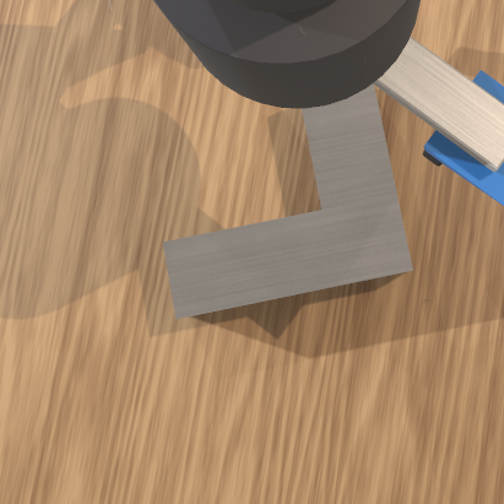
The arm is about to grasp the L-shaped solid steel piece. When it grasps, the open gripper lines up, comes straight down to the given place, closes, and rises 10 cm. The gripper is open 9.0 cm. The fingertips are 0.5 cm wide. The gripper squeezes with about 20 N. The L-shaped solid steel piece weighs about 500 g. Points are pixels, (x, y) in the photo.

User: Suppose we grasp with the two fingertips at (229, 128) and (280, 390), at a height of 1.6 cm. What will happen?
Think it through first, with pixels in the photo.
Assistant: Way in: clear.
The fingers overlap it by 0.5 cm from their tips.
Width at the pads: 2.5 cm
Once gripped, the pads press on it head-on.
Weight: about 500 g
Center of mass: (310, 218), 2.3 cm horizontally from the middle of where it's gripped
The pads can hold that.
Answer: It's held firmly, and lifts cleanly.
